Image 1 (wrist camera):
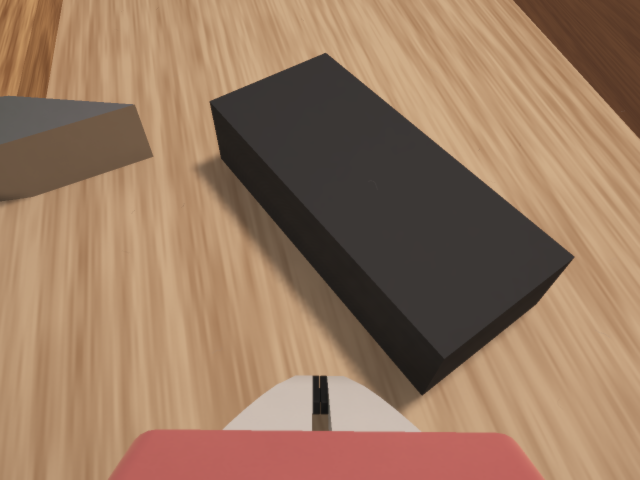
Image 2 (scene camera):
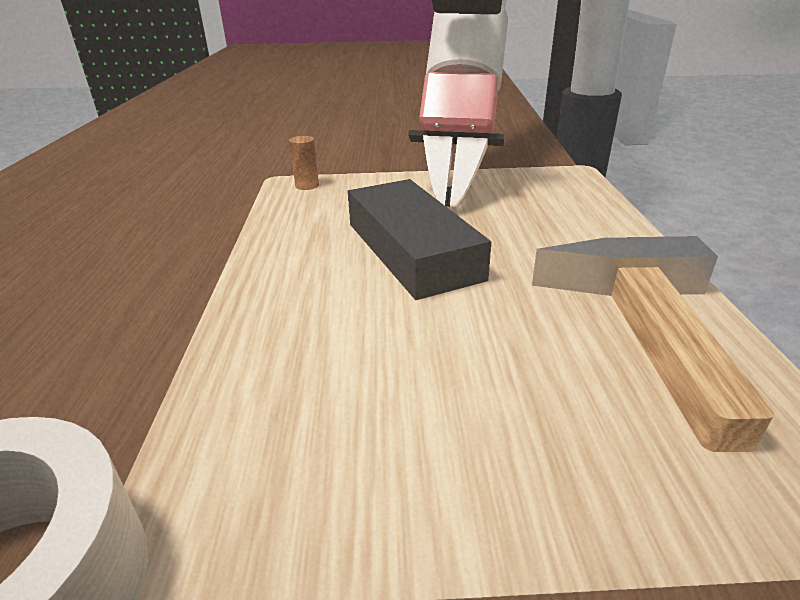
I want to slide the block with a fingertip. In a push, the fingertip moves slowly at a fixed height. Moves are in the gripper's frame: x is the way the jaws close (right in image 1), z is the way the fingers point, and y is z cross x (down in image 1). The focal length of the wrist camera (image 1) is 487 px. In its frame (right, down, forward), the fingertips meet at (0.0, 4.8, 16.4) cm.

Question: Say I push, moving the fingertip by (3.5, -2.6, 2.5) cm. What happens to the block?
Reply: It slides, and turns counterclockwise by about 15° (seen from above).

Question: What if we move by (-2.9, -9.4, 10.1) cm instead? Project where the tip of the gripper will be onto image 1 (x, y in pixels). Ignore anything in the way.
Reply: (263, 124)

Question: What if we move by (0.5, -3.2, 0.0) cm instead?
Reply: (335, 289)

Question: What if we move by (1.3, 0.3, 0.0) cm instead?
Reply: (357, 390)

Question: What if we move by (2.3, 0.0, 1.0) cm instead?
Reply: (384, 370)
